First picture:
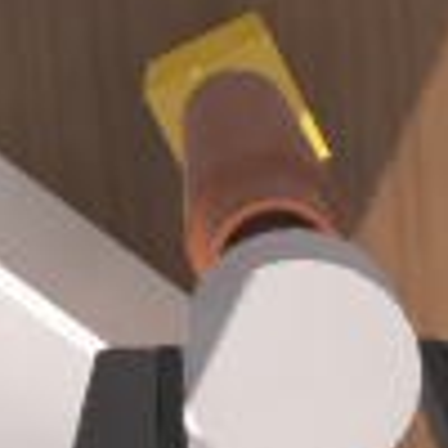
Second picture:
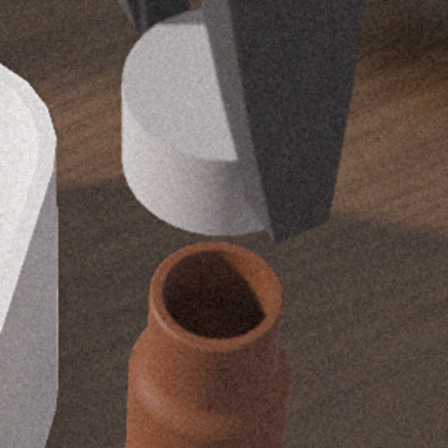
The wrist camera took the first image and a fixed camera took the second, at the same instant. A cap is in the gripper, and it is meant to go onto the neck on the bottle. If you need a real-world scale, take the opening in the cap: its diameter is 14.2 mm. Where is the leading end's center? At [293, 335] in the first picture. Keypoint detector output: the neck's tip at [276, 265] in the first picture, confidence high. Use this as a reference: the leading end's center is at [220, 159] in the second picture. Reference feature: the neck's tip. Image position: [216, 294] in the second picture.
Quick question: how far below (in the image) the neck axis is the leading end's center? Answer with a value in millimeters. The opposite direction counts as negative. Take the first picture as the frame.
1
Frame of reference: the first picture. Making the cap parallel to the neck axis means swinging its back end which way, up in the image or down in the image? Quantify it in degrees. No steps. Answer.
up, 1°
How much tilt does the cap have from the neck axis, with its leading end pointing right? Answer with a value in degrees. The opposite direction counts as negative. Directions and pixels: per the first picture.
1
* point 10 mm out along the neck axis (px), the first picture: [283, 290]
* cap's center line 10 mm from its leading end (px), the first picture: [300, 371]
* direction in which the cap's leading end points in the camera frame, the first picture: [0.04, -0.19, 0.98]
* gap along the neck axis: 22 mm
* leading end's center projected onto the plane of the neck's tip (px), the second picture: [209, 296]
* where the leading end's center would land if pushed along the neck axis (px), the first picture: [276, 273]
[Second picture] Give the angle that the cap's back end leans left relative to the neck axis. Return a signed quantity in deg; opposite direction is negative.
1
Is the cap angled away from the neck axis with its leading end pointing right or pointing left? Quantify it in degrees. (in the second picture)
right, 1°
